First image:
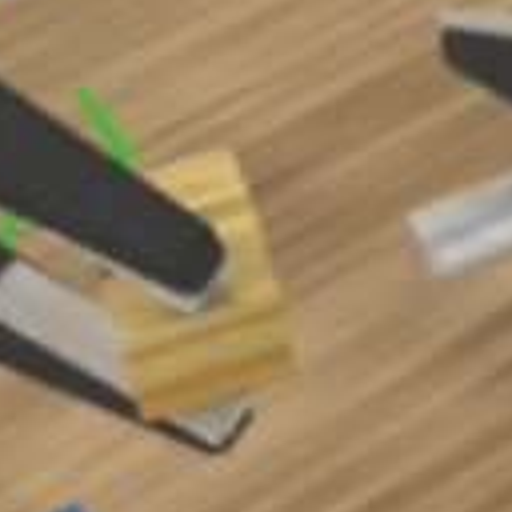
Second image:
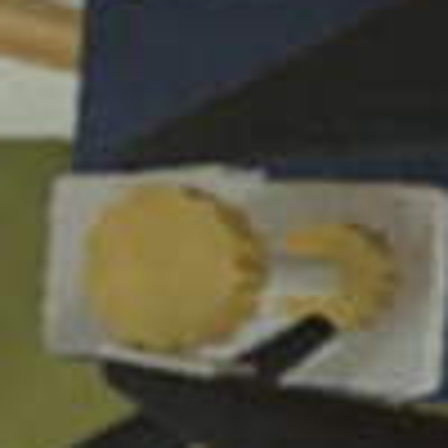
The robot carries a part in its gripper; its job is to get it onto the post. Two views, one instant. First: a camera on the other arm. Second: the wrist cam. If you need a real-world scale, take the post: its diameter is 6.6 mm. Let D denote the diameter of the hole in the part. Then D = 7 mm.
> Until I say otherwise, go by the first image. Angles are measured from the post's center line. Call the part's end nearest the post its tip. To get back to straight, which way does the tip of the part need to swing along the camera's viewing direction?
Away from the camera
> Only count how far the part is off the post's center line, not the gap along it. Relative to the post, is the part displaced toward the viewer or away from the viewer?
Away from the viewer
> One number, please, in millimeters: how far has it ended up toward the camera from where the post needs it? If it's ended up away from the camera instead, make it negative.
-2.6 mm
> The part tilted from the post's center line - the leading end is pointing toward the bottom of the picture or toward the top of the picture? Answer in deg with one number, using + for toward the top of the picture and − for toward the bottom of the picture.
-4.3
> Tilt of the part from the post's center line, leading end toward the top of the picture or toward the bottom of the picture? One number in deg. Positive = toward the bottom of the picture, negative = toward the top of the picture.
4.3
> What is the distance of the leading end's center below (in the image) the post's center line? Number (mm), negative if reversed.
-4.4
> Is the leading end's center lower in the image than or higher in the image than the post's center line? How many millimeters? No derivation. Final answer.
4.4 mm higher
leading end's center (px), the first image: [260, 260]
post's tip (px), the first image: [417, 253]
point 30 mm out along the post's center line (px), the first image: [80, 390]
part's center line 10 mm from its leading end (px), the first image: [147, 295]
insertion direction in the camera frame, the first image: [0.92, -0.32, 0.25]
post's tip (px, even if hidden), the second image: [198, 271]
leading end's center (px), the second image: [194, 271]
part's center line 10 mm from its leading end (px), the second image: [166, 268]
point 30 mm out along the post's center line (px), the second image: [88, 266]
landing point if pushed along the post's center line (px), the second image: [233, 273]
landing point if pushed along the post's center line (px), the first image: [391, 207]
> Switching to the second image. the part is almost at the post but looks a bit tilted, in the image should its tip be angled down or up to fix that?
its tip should be angled up.
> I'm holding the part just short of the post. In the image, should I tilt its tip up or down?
Up
